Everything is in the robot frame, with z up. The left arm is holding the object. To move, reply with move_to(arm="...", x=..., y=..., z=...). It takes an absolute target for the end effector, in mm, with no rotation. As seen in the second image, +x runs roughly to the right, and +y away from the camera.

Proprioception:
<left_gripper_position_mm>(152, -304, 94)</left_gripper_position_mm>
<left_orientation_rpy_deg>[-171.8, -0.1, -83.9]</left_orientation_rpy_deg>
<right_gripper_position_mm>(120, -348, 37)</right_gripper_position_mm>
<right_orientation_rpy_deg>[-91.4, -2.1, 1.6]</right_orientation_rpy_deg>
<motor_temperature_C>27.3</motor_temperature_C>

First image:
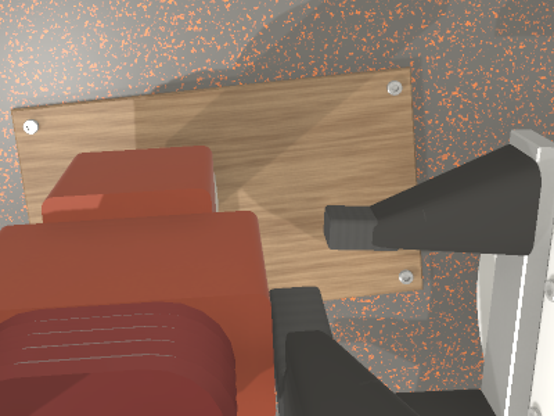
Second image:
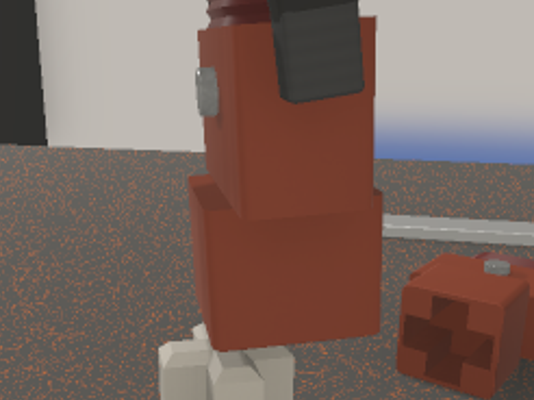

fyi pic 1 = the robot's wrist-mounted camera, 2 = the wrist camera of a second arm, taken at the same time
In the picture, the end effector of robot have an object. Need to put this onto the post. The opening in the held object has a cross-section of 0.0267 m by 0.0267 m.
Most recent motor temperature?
27.3 C

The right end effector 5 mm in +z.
move_to(arm="right", x=120, y=-348, z=42)
